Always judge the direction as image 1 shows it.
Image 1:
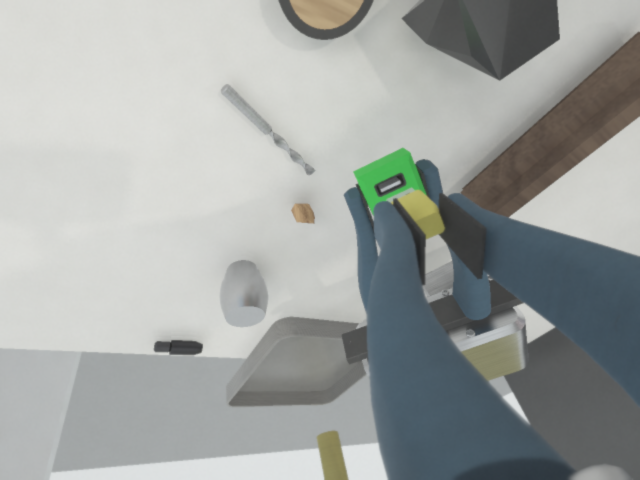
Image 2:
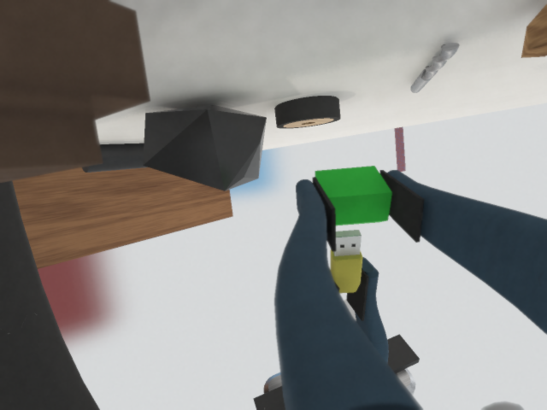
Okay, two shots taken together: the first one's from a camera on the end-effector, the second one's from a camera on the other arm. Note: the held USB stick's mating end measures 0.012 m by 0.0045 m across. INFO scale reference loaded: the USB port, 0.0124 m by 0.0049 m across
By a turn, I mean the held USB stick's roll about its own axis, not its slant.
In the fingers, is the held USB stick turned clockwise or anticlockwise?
anticlockwise
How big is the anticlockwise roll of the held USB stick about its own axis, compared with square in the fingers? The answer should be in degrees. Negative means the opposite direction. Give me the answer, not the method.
19.7
